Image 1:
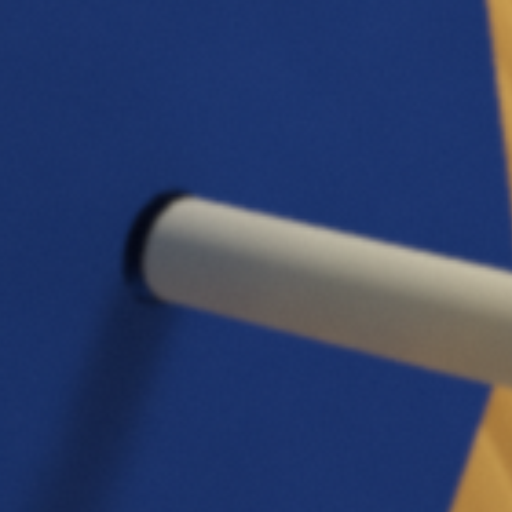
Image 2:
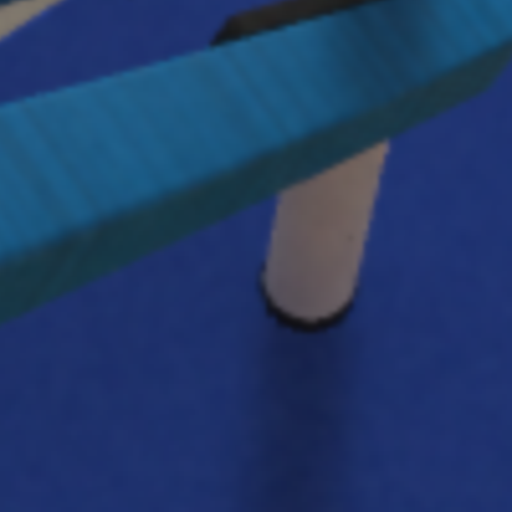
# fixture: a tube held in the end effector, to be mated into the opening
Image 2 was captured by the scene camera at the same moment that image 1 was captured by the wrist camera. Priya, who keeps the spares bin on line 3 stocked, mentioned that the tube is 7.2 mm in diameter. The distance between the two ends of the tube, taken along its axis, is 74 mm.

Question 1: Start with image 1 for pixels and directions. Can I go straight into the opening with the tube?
Yes. It's lined up and straight, so push it straight in.
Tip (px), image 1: [181, 249]
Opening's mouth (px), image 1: [164, 246]
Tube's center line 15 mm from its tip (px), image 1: [352, 291]
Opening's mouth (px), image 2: [308, 287]
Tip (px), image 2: [309, 278]
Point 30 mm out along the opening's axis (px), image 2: [345, 118]
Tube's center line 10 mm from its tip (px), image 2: [321, 223]
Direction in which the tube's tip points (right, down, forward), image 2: [-0.17, 0.45, 0.88]
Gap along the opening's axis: 1.5 mm
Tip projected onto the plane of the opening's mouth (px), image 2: [307, 286]
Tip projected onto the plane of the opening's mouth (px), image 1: [164, 245]
